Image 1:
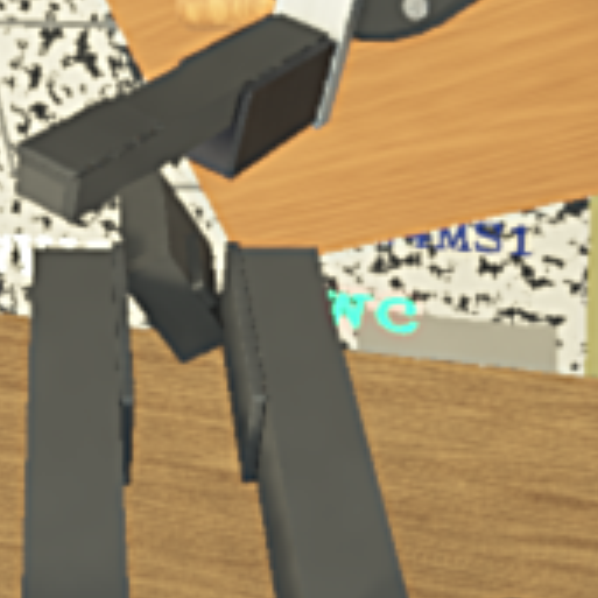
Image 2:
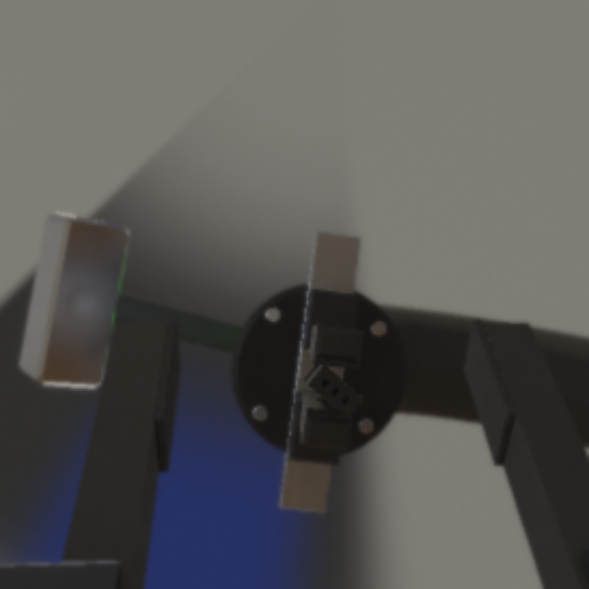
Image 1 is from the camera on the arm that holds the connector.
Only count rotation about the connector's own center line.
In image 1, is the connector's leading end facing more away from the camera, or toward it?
Away

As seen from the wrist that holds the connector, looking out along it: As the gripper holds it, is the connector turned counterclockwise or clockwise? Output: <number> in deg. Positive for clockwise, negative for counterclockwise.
-32

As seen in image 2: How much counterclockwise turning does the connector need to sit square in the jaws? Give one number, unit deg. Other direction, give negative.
+32

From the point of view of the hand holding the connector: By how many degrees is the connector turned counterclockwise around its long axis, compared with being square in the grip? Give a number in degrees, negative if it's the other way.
+32
